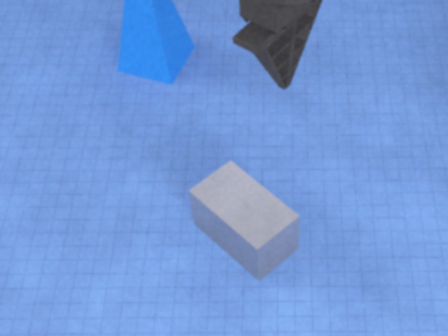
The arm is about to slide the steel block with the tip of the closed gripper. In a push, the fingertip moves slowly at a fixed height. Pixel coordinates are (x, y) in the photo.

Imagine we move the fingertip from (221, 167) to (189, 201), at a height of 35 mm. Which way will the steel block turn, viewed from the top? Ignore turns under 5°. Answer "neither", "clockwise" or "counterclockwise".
counterclockwise
